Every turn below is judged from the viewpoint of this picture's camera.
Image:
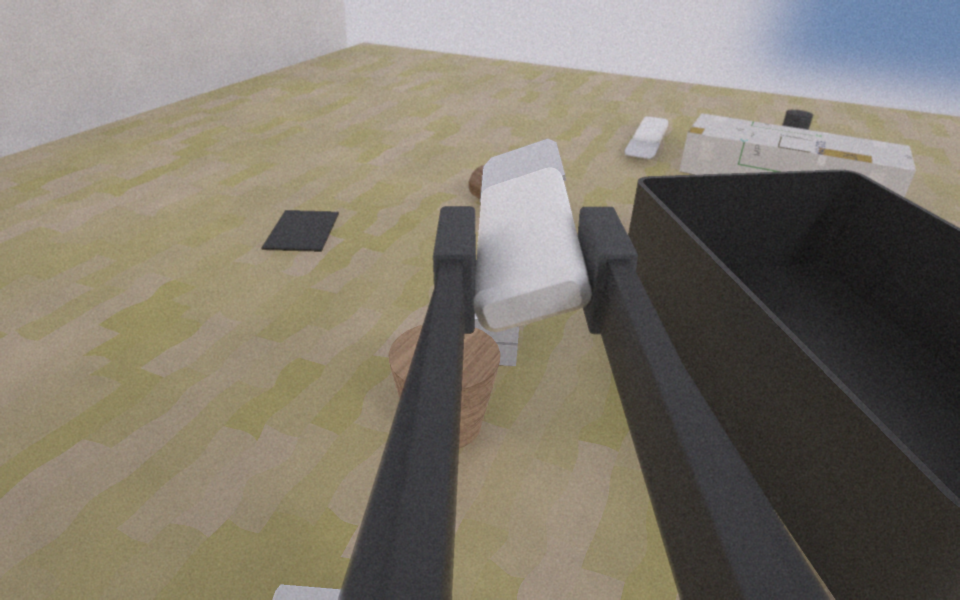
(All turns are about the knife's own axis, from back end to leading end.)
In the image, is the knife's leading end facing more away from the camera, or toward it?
away
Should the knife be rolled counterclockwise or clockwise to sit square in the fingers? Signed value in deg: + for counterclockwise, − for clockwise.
-19.6
